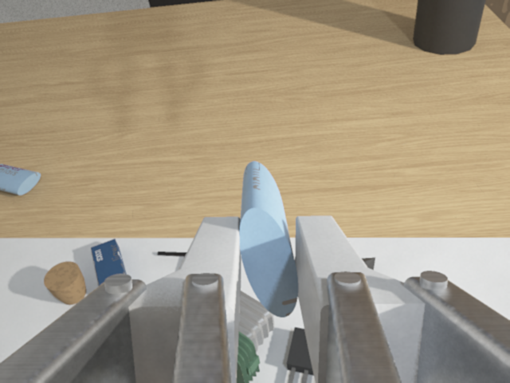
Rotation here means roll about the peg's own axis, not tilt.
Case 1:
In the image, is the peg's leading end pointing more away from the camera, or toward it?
away

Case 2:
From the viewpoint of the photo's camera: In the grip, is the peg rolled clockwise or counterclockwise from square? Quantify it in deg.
counterclockwise, 16°

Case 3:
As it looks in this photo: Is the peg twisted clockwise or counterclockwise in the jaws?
counterclockwise
